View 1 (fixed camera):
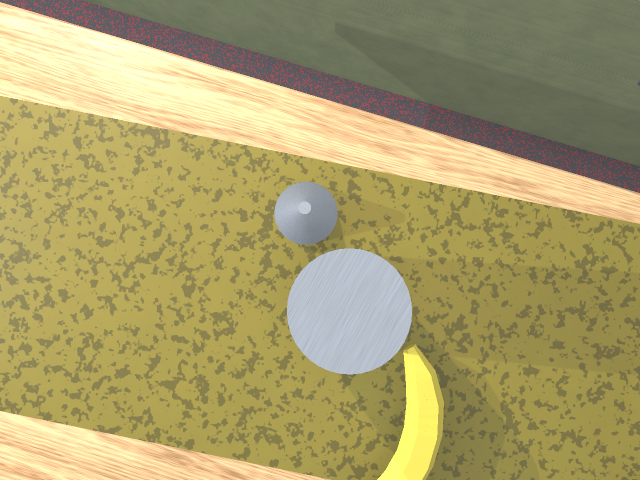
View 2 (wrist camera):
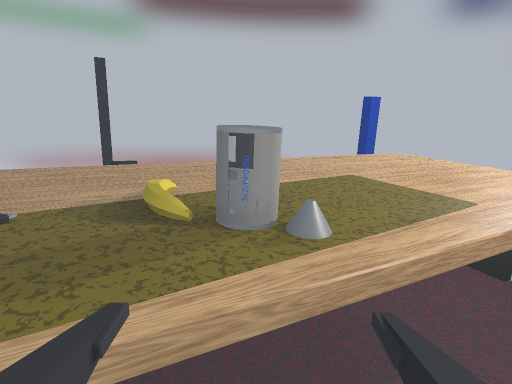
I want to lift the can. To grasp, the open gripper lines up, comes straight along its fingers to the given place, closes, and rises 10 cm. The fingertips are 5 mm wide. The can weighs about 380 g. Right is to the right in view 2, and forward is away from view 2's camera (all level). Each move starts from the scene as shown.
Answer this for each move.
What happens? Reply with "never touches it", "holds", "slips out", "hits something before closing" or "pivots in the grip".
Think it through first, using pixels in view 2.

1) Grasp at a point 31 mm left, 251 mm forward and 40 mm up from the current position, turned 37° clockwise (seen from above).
Open fingertips: (199, 136) and (260, 143)
Their height above the table: 95 mm
Way in: clear.
The fingers overlap it by 13 mm from their tips.
They meet a corner or a slope.
That's too steep for friction to hold.
Answer: slips out

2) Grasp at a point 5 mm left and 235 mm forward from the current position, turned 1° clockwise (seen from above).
Open fingertips: (208, 176) and (290, 180)
Their height above the table: 56 mm
Way in: clear.
The fingers overlap it by 9 mm from their tips.
They meet a corner or a slope.
That's too steep for friction to hold.
Answer: slips out
